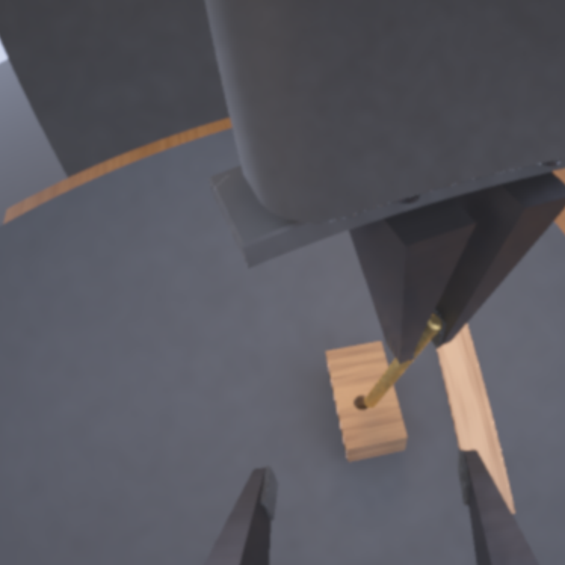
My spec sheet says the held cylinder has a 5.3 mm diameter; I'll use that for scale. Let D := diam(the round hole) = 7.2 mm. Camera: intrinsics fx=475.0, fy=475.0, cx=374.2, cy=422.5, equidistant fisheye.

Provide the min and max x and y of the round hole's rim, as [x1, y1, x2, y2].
[353, 394, 370, 410]
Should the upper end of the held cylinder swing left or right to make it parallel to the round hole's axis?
left
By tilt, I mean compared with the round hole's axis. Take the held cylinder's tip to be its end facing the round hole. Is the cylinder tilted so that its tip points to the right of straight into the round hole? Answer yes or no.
no
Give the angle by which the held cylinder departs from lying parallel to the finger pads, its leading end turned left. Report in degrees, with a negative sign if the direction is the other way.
17
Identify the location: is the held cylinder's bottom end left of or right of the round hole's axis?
right
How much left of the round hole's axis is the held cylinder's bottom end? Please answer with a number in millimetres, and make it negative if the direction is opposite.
-3.0
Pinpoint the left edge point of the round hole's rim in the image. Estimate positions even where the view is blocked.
[353, 402]
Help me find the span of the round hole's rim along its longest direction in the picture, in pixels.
17
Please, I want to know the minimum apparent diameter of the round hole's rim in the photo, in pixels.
15
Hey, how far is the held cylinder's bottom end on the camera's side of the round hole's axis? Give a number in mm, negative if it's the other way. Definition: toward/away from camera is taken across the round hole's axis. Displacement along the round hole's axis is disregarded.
2.0
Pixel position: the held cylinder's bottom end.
[369, 402]
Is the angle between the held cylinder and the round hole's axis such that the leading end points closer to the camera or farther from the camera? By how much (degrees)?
1 deg farther
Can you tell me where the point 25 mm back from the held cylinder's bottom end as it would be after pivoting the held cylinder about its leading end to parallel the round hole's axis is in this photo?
[369, 372]
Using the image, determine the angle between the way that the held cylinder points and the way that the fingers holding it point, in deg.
19
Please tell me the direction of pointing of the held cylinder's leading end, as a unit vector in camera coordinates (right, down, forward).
[-0.33, 0.37, 0.87]
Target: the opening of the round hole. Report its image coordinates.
[362, 402]
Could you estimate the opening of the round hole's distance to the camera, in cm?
19.7 cm
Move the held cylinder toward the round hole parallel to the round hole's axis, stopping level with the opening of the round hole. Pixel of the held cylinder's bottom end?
[369, 406]
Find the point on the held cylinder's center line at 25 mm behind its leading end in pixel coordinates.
[392, 374]
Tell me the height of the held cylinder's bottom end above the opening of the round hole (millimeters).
3.7
